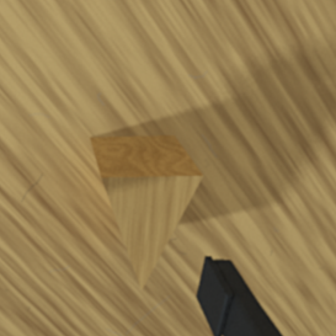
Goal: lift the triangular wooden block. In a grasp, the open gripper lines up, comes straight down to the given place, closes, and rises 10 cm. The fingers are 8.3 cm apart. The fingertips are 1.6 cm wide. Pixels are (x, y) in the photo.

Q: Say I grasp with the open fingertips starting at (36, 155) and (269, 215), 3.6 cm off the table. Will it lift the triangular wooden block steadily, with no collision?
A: No.
